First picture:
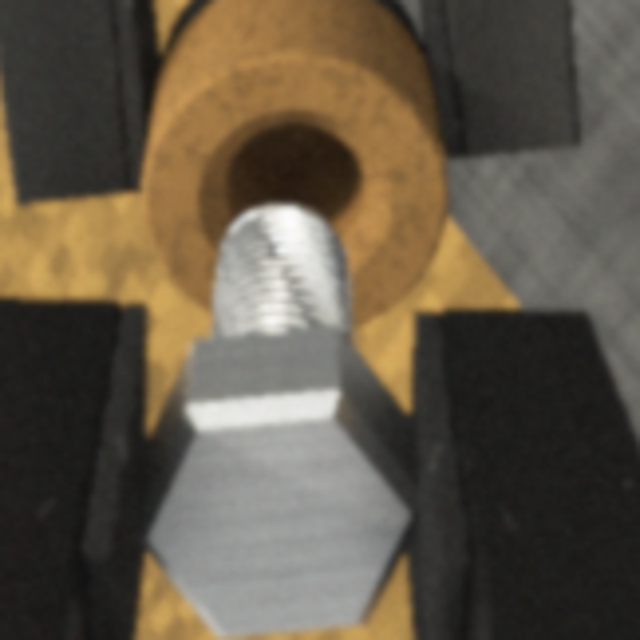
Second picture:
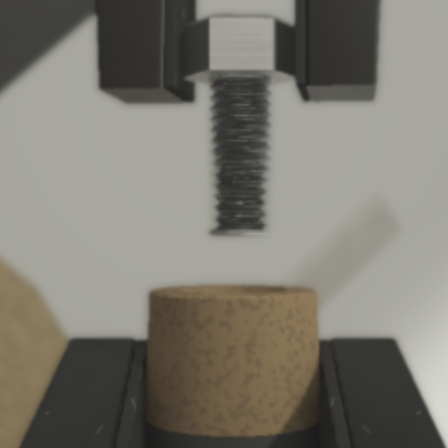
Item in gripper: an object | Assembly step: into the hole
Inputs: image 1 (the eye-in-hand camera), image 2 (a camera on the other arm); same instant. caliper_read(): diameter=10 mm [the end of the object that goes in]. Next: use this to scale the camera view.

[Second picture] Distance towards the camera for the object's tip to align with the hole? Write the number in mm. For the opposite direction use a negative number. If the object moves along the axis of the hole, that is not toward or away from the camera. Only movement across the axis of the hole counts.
1
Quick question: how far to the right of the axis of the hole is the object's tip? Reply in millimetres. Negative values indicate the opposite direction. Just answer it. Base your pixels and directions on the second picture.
1
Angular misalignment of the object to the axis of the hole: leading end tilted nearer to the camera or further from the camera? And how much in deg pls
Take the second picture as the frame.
0°
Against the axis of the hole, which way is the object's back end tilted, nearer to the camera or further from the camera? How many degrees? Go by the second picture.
0°
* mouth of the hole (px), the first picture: (295, 200)
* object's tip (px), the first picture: (283, 262)
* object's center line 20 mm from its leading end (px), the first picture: (280, 415)
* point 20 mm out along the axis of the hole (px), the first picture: (295, 336)
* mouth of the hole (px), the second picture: (232, 289)
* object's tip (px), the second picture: (240, 236)
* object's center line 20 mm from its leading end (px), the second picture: (240, 99)
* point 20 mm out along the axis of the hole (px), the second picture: (232, 148)
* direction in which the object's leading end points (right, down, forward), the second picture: [0.00, 0.99, -0.17]
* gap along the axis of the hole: 7 mm
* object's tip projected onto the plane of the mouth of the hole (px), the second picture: (240, 288)
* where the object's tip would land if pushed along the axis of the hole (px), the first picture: (283, 215)
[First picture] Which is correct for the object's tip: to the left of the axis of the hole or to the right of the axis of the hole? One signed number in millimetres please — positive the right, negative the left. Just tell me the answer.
-1
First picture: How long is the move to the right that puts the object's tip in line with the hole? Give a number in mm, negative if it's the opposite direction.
1
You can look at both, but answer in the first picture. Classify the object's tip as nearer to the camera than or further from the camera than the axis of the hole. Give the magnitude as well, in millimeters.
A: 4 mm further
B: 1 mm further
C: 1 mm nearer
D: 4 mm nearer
B
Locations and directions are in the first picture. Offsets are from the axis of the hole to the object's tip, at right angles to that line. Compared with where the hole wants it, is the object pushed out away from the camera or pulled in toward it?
Pushed out
